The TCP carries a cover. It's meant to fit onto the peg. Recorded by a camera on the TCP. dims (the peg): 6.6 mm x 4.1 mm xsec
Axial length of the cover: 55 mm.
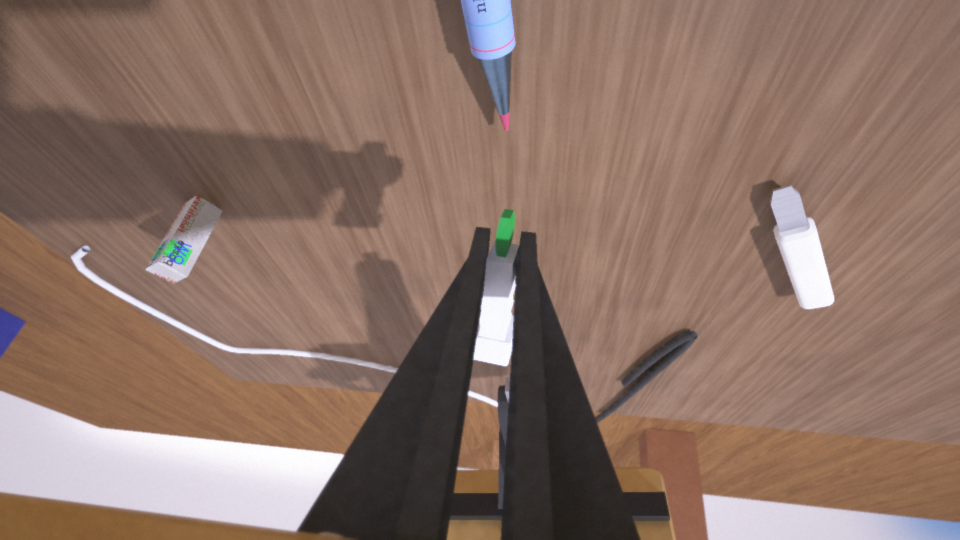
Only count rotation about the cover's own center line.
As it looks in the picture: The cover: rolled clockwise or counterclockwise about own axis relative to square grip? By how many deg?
8° clockwise
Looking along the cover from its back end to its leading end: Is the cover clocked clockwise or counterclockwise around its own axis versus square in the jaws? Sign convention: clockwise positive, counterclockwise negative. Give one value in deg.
8
